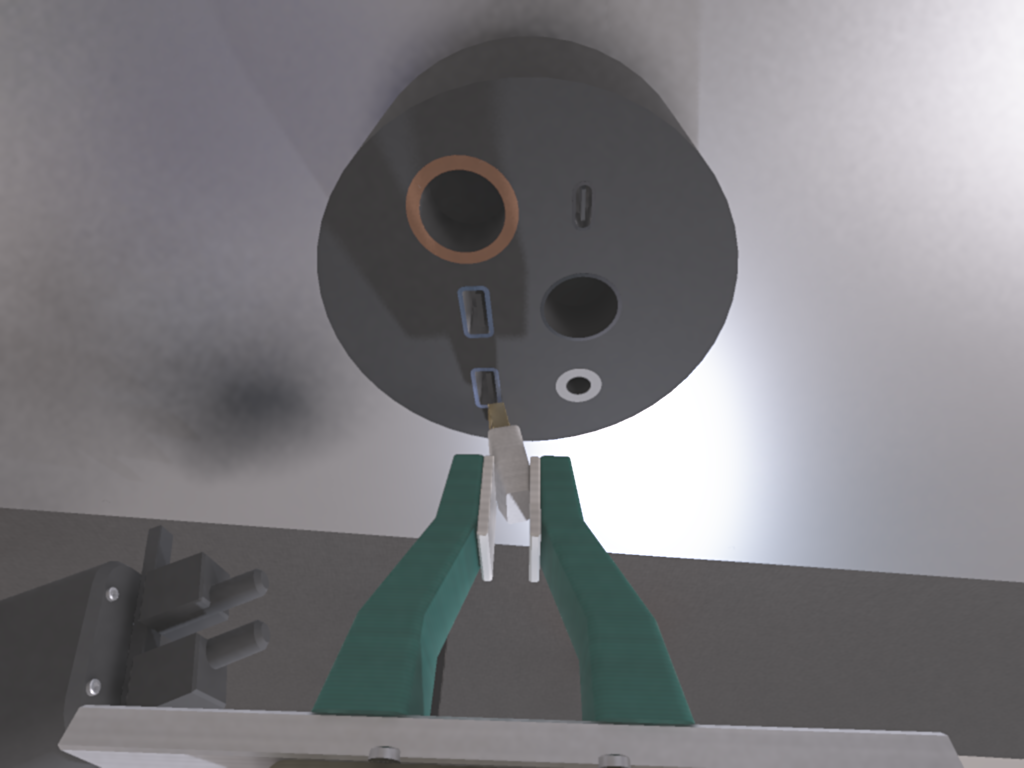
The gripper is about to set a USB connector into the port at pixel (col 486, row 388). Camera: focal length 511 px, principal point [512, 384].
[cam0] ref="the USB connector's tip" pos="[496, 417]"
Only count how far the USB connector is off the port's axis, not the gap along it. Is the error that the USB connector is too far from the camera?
Yes

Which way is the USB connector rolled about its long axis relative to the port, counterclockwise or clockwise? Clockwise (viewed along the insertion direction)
Clockwise

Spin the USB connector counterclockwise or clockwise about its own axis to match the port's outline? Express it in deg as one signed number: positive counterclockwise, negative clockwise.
3

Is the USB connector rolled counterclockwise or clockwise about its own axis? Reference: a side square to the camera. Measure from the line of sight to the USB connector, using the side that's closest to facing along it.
Clockwise

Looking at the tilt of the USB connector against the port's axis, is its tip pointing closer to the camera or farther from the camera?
Farther

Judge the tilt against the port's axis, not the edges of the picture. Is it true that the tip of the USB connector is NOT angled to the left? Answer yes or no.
no

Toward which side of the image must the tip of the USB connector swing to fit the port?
Right

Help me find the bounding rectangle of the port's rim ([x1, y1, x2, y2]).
[474, 370, 498, 405]

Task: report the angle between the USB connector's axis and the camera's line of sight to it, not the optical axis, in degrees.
46°

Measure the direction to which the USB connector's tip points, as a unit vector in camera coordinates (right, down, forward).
[-0.20, -0.66, 0.73]

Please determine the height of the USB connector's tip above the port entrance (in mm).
2 mm

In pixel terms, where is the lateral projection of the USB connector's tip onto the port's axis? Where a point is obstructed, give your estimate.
[486, 392]

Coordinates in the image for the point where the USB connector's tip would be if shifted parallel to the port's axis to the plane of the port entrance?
[496, 413]

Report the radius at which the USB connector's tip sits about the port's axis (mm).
10 mm
